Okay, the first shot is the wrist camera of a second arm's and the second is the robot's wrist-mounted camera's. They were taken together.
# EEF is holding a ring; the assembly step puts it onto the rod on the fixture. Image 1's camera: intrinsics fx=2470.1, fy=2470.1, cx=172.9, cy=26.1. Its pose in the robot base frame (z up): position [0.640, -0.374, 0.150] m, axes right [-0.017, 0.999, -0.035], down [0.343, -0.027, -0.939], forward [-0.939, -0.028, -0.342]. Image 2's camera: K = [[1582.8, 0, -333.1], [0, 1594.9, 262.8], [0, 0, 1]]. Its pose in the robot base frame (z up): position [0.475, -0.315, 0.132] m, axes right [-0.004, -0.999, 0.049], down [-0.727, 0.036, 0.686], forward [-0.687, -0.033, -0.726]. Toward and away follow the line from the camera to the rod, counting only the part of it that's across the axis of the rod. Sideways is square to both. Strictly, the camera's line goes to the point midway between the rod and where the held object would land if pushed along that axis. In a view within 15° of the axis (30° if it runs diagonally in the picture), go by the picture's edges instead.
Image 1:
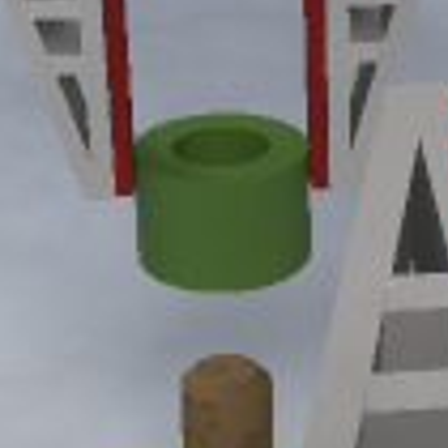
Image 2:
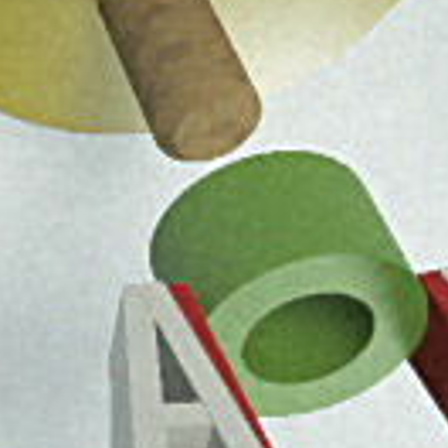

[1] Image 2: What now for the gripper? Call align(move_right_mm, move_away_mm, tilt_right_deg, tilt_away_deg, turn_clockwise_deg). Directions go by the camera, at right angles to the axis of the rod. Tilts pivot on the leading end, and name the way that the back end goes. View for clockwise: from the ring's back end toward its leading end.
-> align(0.2, 0.1, 0, 0, 0)
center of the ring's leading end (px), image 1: (224, 255)
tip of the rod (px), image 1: (225, 368)
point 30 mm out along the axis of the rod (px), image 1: (218, 140)
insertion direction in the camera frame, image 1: [0.04, 0.94, 0.34]
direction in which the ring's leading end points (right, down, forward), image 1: [0.04, 0.94, 0.34]
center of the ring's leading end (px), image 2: (257, 232)
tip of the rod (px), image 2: (212, 132)
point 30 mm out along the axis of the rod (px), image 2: (313, 346)
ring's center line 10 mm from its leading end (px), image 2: (292, 306)
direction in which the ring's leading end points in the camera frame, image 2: [-0.05, -0.68, 0.73]
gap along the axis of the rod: 15 mm
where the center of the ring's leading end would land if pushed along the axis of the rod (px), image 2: (209, 132)
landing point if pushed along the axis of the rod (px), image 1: (228, 368)
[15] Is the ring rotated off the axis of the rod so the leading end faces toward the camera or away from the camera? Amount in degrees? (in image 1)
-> away, 0.1°
